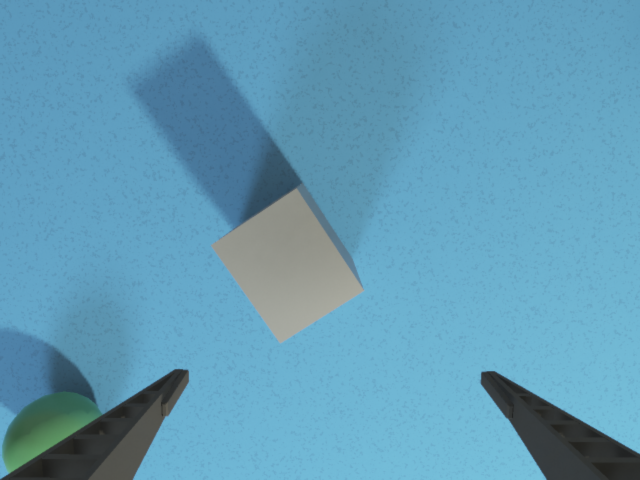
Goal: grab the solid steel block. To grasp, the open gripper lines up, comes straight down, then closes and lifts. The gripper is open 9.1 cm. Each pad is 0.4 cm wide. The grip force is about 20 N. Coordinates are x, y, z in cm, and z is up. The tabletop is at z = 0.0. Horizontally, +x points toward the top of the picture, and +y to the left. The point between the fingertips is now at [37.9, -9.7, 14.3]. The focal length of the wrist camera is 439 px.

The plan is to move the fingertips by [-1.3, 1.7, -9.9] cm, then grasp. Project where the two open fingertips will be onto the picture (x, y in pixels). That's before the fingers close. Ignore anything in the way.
[211, 312] and [380, 313]

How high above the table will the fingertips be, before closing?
4.4 cm

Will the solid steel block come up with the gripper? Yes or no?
No

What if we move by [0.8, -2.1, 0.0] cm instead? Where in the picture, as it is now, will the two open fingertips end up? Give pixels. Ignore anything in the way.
[254, 350] and [548, 352]

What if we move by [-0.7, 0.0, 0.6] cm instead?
[185, 404] and [485, 406]

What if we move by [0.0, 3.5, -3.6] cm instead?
[127, 332] and [358, 333]

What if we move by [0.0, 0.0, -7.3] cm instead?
[234, 303] and [424, 304]

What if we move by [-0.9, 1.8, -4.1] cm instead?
[176, 348] and [399, 349]

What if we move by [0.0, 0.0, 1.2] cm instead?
[177, 396] and [495, 398]

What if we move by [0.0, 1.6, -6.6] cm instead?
[195, 308] and [393, 309]
